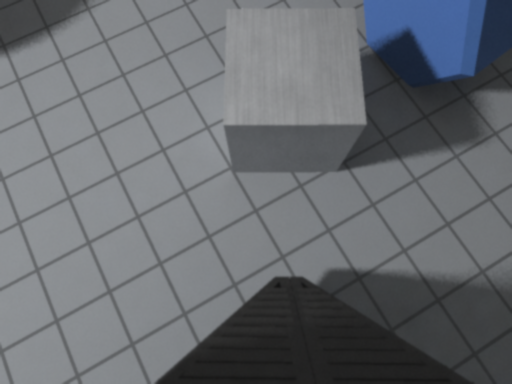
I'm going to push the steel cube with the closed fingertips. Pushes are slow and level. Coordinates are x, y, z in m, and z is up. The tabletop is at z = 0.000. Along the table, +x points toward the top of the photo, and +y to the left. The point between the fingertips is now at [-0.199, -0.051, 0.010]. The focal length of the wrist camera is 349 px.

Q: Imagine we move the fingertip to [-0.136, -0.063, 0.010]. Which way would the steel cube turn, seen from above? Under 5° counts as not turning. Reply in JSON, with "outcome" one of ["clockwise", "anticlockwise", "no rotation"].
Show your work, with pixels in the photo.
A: The push goes from [288, 295] to [317, 123].
In the photo, it goes mostly up.
The center of mass is at [287, 99]. Projected to the push's height, it's at [285, 113].
The push's line passes right of the center of mass.
Pushing up, right of the center of mass, turns it counterclockwise.
Answer: {"outcome": "anticlockwise"}
